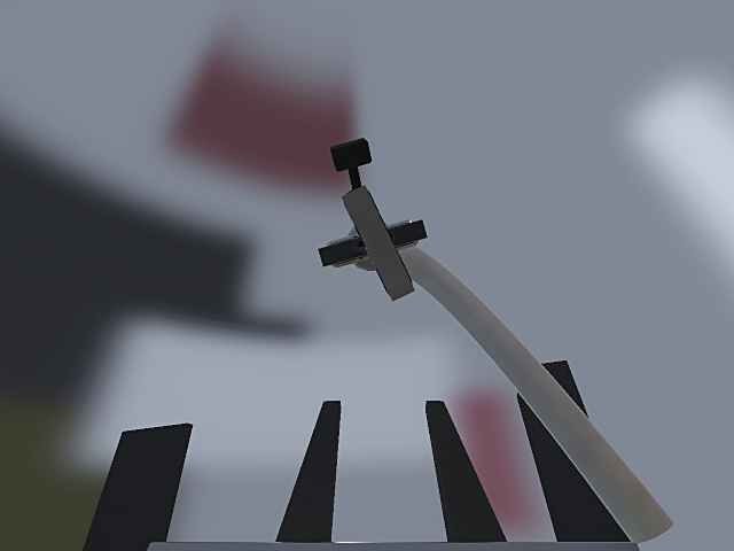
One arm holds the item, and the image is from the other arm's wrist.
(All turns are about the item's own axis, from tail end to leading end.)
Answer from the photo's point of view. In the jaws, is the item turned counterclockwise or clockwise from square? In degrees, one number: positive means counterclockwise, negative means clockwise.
11
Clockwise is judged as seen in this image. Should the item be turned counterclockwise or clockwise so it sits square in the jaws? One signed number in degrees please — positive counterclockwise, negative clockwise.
-11
